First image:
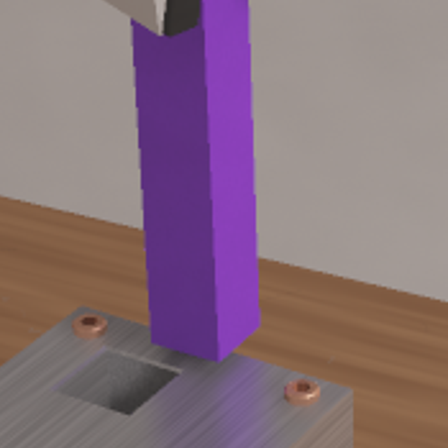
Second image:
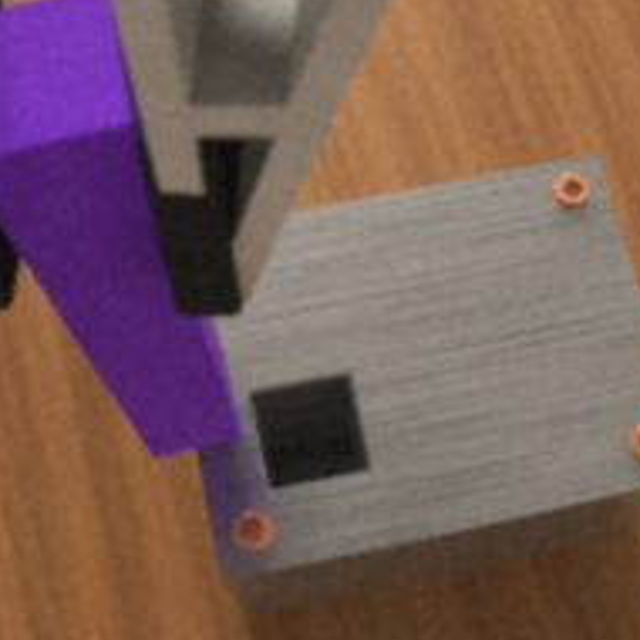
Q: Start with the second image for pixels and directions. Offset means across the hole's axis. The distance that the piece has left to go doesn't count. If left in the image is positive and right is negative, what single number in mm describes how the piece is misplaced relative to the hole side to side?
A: +14.2 mm
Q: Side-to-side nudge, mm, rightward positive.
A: 14.2 mm
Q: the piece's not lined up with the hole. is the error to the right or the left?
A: to the left
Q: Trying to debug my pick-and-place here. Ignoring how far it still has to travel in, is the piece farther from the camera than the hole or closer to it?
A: Farther
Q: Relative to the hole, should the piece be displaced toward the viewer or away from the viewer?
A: Toward the viewer
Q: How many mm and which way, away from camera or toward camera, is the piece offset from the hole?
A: 7.7 mm away from the camera.
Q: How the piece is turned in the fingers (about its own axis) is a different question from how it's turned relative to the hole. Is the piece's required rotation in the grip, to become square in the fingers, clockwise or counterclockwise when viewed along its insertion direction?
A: Clockwise
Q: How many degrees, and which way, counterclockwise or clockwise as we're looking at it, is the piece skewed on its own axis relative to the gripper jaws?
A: 16 degrees counterclockwise
